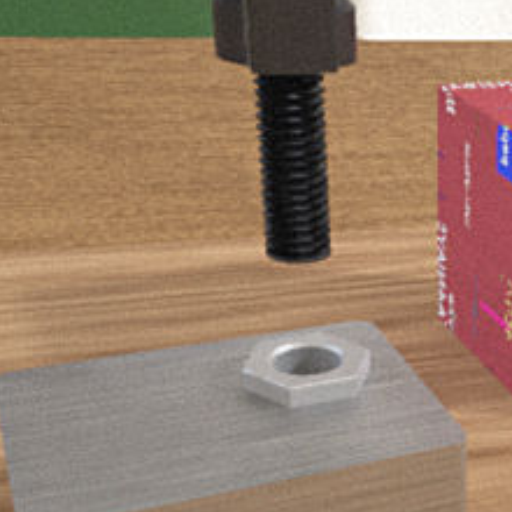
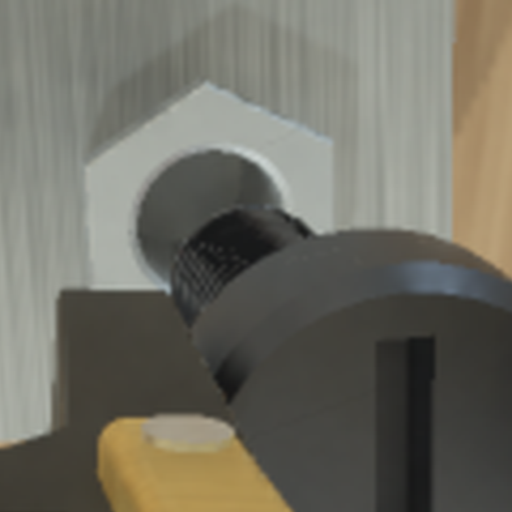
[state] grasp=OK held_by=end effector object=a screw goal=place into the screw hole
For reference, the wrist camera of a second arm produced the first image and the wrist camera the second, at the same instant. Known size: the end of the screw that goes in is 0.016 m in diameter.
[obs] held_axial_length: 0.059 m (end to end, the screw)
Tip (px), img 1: [298, 253]
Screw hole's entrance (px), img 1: [306, 358]
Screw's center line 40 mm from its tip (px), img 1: [289, 85]
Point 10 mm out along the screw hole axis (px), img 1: [304, 322]
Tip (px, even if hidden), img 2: [246, 278]
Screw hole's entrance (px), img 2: [212, 225]
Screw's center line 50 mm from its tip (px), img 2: [370, 438]
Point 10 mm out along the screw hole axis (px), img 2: [225, 243]
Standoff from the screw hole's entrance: 28.7 mm
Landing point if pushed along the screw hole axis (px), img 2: [206, 223]
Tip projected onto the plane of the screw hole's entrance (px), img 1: [306, 359]
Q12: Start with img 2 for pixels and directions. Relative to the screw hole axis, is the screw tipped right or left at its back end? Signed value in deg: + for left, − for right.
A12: -1
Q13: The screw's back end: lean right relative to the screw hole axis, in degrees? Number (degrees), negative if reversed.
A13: 1
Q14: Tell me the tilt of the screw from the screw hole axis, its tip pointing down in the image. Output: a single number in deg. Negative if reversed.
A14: -1
